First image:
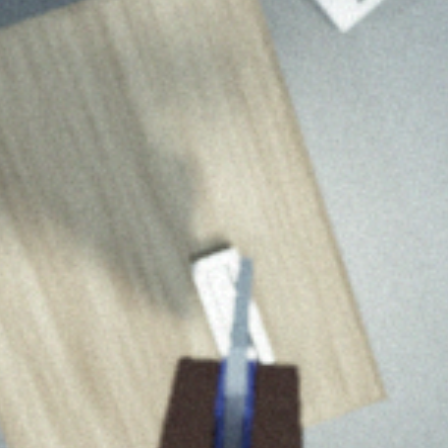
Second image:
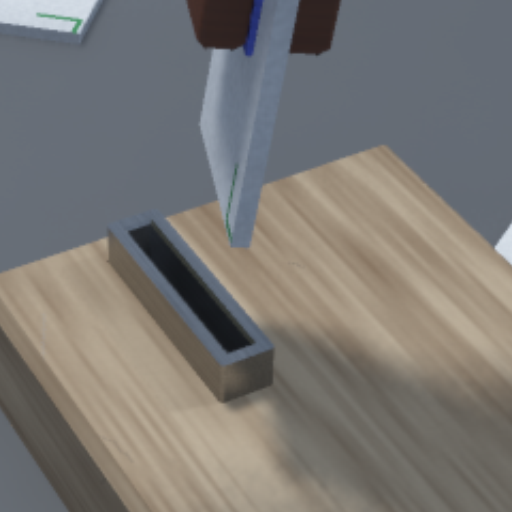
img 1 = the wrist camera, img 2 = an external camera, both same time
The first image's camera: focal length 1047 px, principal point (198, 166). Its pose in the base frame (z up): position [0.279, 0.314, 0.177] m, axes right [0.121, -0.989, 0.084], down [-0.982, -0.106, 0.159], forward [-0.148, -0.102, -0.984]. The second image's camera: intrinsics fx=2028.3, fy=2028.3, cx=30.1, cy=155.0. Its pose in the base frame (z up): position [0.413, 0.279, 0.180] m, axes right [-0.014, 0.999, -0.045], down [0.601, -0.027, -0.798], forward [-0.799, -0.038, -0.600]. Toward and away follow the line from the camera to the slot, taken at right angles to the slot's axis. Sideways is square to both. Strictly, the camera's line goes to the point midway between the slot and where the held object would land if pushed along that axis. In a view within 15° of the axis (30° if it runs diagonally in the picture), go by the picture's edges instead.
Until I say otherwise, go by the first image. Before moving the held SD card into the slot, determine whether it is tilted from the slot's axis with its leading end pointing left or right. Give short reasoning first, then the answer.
Leading end at (241, 342)
20 mm back along its center line: (235, 407)
If it were straight, that would be at (262, 398)
The difference has a component of 28.2 px left
At about 8.63 px/mm, that's 28.2 / 8.63 = 3.3 mm
Its back end leans asin(3.3 / 20) = 9° that way, so its leading end points right
Answer: Right
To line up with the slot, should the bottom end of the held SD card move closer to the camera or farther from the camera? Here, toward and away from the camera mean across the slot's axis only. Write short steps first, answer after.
The first image: leading end at (241, 342), slot at (242, 343)
The second image: leading end at (223, 184), slot at (187, 283)
Let g be the gap along the axis, d the offset away from the first image's camera, and s the offset to the right in the first image
s ≈ -0.2 mm
In the first image it looks -0.2 mm out along the axis: 0.34 g + 0.94 d = -0.2
In the second image it looks 10.9 mm out along the axis: 0.76 g + 0.56 d - 0.33 s = 10.9
Solving: g = 19.6 mm, d = -7.3 mm
Answer: Farther
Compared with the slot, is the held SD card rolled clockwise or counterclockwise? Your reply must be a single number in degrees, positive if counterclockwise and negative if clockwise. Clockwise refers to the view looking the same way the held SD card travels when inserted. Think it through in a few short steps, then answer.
Across its leading end, its midline runs from (233, 342) to (249, 343)
Matched to the slot, that would run from (233, 344) to (248, 340)
So it's rolled about 21° clockwise
Answer: -21
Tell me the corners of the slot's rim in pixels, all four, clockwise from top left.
(207, 272), (226, 265), (277, 412), (258, 418)
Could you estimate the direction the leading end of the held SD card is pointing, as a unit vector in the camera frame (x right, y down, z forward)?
[0.07, -0.21, 0.97]
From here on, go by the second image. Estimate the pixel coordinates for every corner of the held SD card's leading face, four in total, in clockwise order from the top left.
(199, 126), (217, 126), (249, 249), (229, 248)
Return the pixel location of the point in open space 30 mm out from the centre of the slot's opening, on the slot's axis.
(188, 75)
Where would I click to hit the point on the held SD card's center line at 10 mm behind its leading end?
(237, 107)
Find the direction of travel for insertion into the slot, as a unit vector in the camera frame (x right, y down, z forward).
[0.04, 0.80, 0.60]
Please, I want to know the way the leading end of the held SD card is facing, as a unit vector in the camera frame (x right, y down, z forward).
[-0.10, 0.83, 0.54]
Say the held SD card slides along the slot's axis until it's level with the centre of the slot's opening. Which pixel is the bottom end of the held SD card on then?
(221, 319)
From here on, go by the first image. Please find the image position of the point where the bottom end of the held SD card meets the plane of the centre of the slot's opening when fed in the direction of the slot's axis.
(225, 300)
